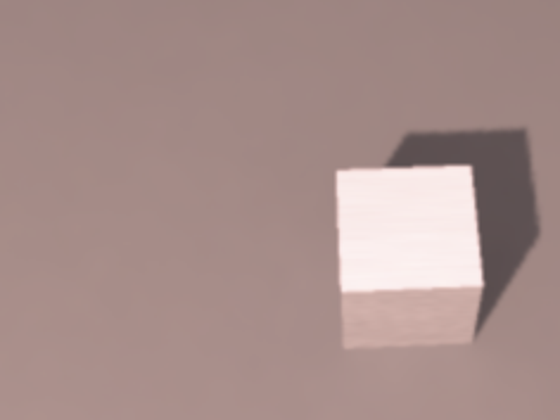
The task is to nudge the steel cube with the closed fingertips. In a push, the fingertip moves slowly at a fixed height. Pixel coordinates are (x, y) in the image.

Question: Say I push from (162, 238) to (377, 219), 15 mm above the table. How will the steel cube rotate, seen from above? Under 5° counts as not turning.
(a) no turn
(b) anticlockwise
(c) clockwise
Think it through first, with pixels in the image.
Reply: In the image, it goes mostly right.
The center of mass is at (405, 258).
The push's line passes above the center of mass.
Pushing right, above the center of mass, turns it clockwise.
Answer: c
